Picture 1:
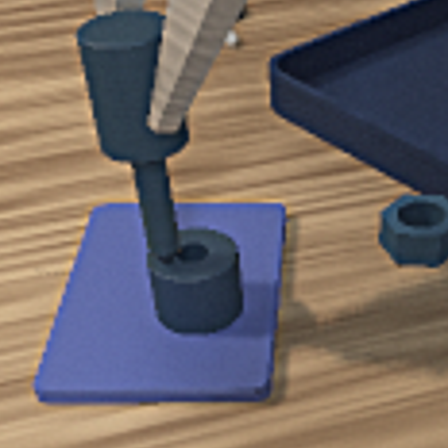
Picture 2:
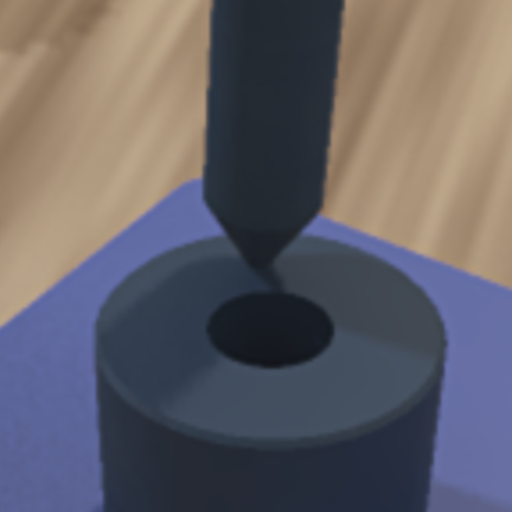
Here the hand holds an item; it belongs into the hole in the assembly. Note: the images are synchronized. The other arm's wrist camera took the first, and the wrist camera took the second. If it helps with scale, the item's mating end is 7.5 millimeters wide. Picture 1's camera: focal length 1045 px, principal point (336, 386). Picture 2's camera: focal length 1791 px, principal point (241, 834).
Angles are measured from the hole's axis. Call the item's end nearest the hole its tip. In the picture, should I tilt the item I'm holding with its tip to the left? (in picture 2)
No
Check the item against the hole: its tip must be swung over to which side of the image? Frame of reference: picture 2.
Right
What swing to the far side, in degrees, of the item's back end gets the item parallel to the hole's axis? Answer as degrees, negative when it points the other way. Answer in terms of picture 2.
0
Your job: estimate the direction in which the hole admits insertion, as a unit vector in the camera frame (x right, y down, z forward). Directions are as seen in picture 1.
[0.02, 0.74, 0.68]
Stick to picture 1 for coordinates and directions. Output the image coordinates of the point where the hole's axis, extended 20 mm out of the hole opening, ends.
(181, 179)
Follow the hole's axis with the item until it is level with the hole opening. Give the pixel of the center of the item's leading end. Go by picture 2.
(258, 263)
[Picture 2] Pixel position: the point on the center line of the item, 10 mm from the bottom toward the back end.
(269, 111)
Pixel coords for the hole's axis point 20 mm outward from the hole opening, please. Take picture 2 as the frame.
(280, 2)
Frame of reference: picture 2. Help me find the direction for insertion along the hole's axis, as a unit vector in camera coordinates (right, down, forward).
[-0.01, 0.63, 0.78]
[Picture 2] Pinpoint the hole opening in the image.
(270, 329)
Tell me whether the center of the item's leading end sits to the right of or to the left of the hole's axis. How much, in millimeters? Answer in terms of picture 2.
1 mm left
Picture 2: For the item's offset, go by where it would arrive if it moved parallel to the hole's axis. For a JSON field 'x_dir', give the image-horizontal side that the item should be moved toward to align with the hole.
right
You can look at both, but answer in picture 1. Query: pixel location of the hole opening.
(192, 252)
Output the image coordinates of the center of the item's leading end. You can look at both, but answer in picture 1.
(167, 263)
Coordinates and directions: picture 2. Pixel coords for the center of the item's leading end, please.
(258, 260)
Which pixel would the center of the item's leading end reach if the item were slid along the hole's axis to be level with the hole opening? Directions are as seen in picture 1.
(167, 263)
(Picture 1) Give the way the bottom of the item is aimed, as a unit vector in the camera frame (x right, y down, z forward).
[0.05, 0.76, 0.65]
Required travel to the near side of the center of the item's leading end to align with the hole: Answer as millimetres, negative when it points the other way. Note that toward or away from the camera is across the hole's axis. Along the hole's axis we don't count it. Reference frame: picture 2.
+7
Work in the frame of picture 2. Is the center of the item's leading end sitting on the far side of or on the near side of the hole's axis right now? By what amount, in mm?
7 mm to the far side
